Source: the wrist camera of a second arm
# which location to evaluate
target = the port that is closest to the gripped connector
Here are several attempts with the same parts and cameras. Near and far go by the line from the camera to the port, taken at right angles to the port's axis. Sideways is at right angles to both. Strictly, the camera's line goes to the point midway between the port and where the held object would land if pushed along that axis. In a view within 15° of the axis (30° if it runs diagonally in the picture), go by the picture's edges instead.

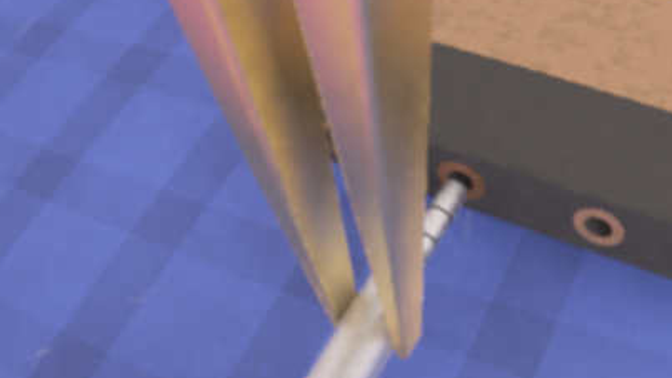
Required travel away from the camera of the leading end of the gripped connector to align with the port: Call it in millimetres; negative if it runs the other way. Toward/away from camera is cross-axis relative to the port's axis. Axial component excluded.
0
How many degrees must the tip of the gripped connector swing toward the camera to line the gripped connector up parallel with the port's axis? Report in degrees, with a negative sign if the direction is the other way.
0
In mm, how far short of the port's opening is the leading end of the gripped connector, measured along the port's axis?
2 mm

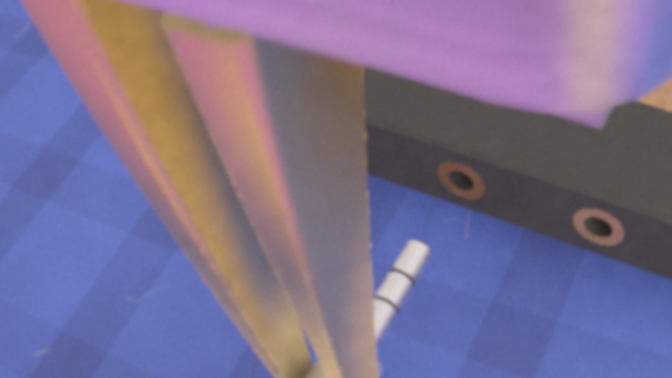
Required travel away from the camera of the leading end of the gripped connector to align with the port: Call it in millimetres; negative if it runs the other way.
0
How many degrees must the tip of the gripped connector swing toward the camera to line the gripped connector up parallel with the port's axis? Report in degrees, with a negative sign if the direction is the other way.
0
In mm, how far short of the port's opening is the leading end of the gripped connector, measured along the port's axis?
21 mm

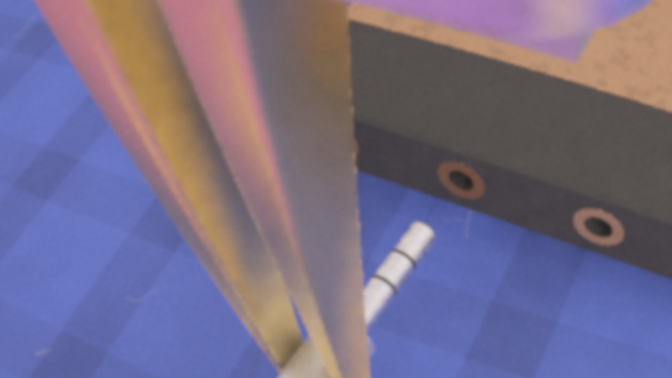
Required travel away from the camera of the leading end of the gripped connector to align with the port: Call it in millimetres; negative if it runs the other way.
3
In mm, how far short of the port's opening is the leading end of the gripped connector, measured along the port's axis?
18 mm

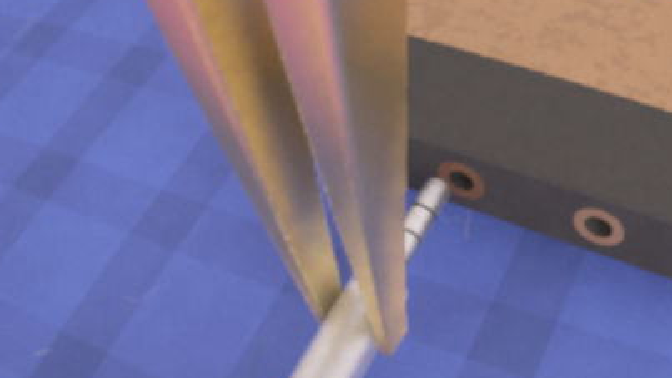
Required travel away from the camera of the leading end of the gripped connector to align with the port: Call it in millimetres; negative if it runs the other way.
-2
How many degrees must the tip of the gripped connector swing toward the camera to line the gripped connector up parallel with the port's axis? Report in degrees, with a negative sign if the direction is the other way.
1
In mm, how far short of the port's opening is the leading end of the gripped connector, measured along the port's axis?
3 mm

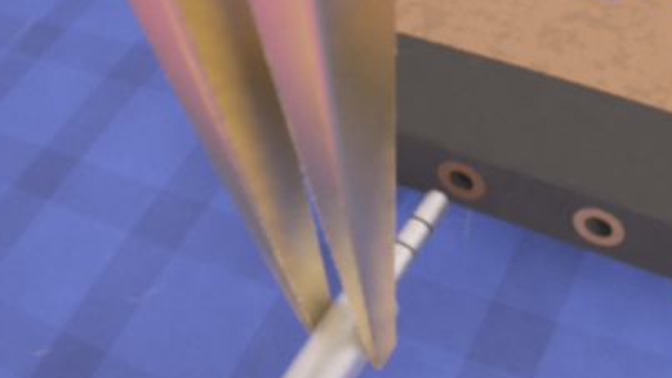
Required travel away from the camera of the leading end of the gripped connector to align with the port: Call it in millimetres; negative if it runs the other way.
-1
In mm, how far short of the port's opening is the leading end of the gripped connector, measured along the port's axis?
7 mm

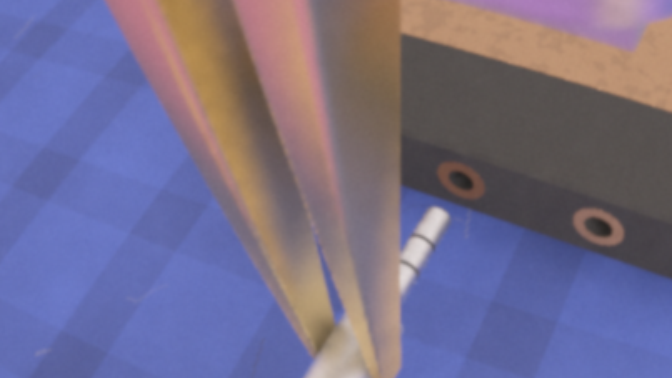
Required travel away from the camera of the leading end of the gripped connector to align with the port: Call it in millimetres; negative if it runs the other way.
0
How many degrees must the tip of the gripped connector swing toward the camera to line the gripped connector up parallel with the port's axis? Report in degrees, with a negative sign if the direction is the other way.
0
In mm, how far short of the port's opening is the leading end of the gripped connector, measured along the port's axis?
11 mm

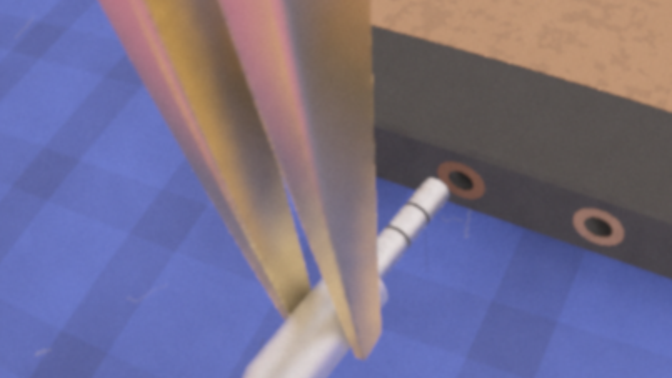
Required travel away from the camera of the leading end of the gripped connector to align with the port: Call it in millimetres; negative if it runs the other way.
10
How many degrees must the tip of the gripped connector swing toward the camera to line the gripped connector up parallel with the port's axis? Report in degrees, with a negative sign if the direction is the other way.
3
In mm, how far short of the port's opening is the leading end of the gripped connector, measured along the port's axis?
12 mm

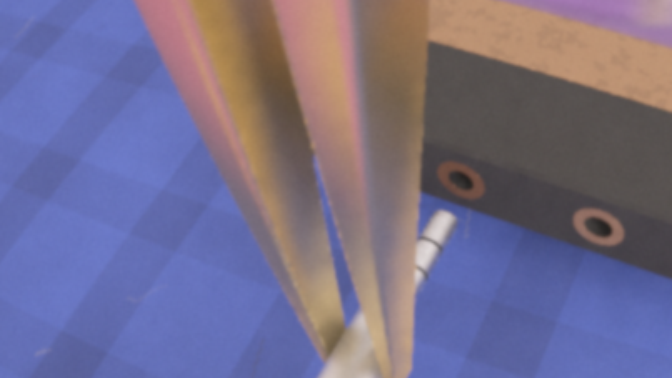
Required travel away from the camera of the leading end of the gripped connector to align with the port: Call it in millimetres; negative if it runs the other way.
-1
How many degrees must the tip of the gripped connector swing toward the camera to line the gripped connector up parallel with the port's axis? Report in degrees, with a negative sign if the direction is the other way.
1
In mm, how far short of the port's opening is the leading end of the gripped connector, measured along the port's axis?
10 mm
